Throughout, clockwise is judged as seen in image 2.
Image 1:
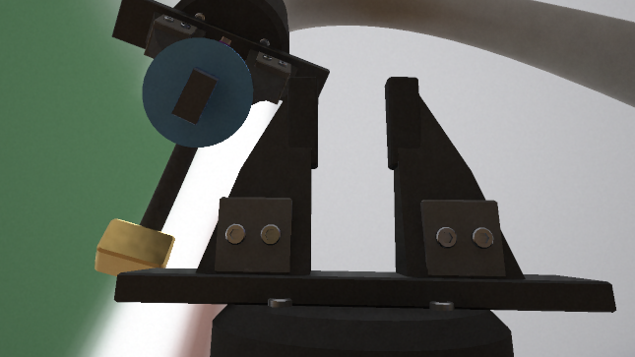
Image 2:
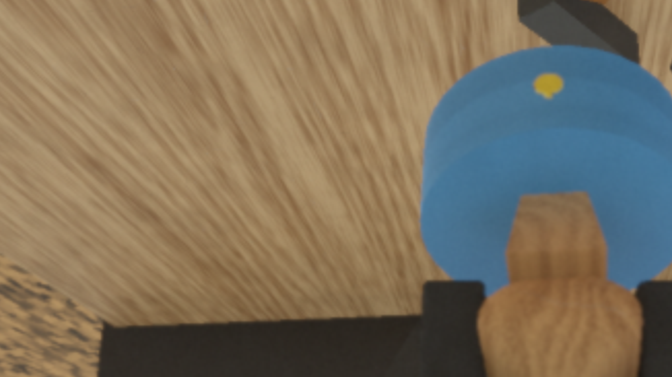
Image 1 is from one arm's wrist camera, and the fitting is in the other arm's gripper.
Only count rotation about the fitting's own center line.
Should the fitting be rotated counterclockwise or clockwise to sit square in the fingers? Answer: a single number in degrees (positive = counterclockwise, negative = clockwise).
-5

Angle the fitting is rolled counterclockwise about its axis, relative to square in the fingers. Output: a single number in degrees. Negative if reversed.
5
